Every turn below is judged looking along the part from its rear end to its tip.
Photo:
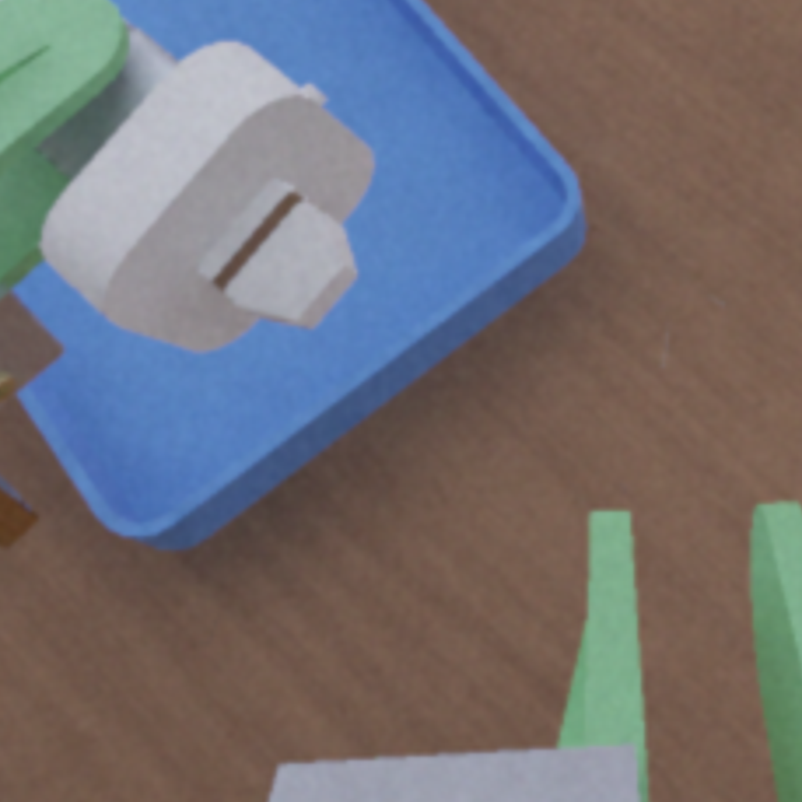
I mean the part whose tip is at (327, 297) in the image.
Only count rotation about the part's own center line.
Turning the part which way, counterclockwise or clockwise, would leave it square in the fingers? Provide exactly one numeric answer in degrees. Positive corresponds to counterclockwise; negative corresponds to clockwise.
18
